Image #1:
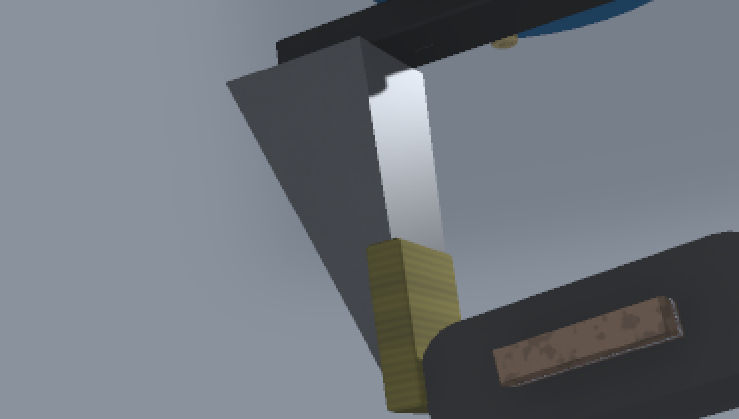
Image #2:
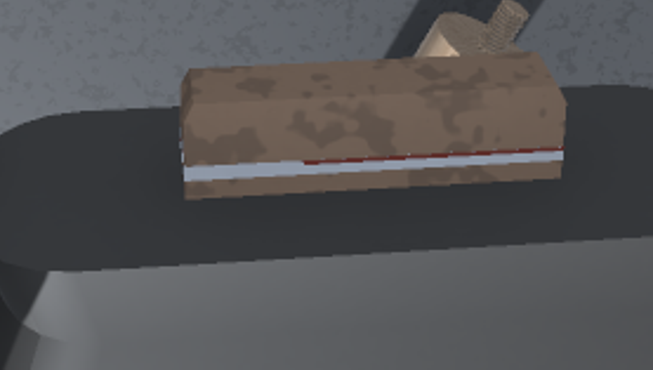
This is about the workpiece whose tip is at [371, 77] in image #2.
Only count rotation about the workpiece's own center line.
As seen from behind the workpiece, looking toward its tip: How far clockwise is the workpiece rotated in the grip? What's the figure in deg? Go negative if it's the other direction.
+6
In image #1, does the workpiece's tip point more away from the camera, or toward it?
toward
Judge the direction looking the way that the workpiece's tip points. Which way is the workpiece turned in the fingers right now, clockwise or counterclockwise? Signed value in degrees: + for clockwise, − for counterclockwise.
+6
